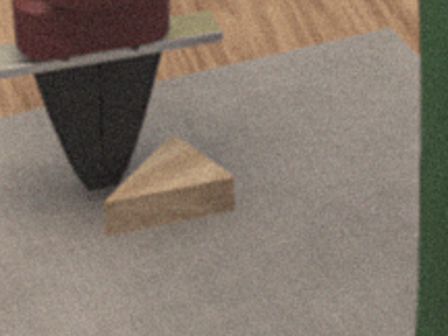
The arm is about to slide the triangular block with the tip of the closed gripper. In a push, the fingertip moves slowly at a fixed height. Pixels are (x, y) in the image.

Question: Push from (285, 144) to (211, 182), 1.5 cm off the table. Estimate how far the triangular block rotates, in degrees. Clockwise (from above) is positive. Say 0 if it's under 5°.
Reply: 23

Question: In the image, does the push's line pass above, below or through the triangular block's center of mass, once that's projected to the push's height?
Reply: Below it

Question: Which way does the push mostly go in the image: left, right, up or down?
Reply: left
